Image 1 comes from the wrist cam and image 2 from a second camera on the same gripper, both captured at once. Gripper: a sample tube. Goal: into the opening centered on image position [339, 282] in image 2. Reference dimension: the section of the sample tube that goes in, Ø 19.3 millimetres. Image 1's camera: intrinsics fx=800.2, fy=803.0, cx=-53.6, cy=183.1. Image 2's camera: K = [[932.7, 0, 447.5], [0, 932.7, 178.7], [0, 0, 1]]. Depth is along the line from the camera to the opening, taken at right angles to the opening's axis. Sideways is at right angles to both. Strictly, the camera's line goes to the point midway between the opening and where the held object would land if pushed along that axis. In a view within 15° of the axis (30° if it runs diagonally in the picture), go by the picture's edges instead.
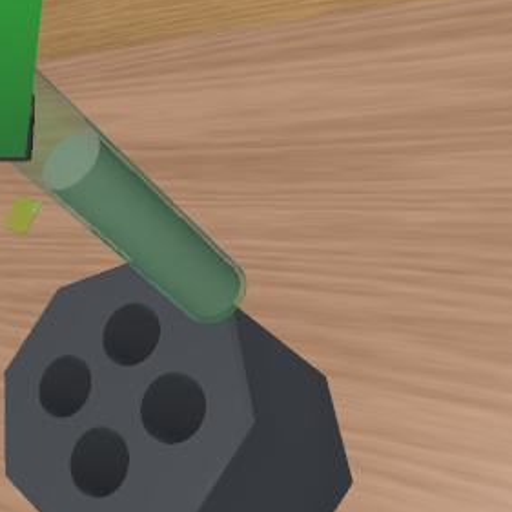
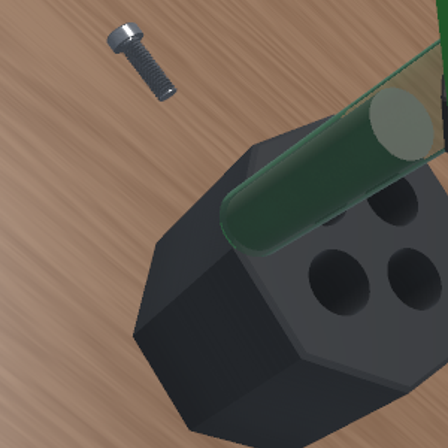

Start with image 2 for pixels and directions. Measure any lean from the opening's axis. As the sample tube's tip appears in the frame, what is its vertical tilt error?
Tip tilted up
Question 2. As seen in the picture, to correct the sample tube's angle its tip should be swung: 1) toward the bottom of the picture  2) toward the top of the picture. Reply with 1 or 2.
1
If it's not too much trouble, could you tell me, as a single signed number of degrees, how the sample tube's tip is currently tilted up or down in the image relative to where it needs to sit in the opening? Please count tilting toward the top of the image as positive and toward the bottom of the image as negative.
+5°
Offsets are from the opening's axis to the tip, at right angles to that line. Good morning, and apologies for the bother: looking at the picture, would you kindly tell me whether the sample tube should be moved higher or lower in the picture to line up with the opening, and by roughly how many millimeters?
Lower, by 27.3 mm
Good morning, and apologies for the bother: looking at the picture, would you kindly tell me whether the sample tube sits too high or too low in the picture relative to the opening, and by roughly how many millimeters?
Too high, by 27.3 mm
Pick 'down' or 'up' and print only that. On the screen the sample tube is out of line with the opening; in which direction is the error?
up
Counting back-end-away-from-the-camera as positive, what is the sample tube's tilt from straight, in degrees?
-5 degrees
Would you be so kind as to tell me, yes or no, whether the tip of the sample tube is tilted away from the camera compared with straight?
Yes
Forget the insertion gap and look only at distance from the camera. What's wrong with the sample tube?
Too close to the camera.
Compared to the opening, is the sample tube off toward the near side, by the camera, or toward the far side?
Toward the near side, 18.8 mm.
